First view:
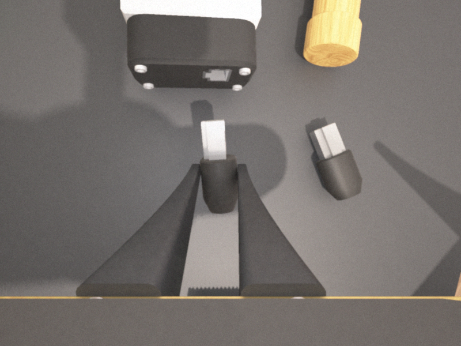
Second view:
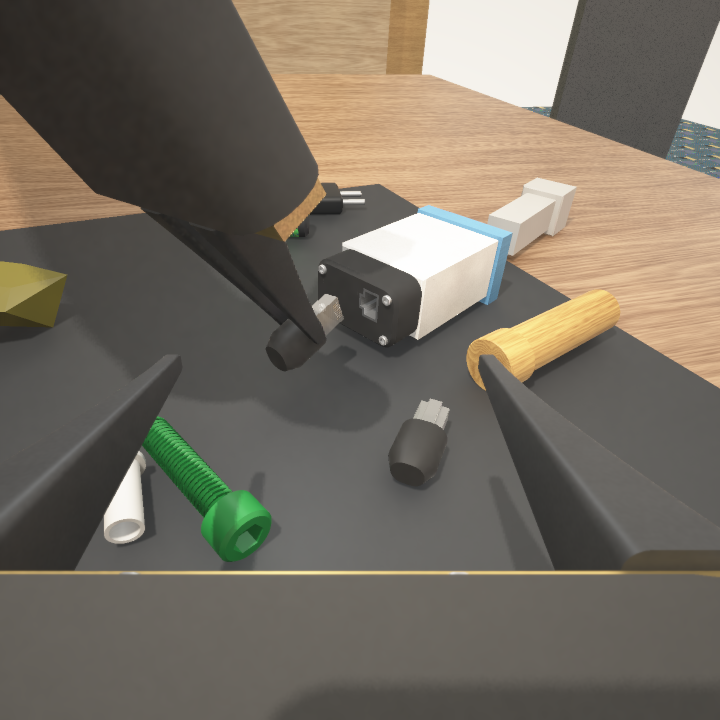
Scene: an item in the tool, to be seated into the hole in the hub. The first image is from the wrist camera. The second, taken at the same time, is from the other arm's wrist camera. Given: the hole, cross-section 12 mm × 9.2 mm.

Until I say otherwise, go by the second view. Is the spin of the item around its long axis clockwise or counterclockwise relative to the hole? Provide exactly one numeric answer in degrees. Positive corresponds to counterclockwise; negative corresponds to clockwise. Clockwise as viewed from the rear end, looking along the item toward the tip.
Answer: 8
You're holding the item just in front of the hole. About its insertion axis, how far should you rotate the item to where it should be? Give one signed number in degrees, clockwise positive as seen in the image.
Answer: +8°
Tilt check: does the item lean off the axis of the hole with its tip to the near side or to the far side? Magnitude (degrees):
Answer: near side, 6°
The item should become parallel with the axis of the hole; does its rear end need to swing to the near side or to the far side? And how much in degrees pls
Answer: near side, 6°
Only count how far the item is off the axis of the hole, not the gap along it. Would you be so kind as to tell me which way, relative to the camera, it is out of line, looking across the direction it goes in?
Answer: Toward the camera
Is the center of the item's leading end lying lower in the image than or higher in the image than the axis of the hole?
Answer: higher
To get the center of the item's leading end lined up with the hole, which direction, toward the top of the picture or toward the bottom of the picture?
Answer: down
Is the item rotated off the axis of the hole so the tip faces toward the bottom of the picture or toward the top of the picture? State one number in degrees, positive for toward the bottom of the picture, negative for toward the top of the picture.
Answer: -13
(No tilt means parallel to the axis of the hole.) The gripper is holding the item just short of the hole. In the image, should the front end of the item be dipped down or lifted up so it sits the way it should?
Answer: down
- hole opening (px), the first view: x=219, y=75
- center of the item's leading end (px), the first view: x=215, y=120
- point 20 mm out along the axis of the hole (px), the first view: x=220, y=122
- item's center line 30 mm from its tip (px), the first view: x=221, y=193
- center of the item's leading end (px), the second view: x=335, y=306
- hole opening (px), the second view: x=370, y=305
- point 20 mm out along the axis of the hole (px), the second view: x=339, y=321
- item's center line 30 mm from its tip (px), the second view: x=287, y=348
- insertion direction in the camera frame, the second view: [0.68, -0.42, 0.61]
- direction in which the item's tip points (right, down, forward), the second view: [0.61, -0.62, 0.48]
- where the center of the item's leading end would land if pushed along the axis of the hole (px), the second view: x=367, y=290
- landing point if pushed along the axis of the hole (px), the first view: x=214, y=69
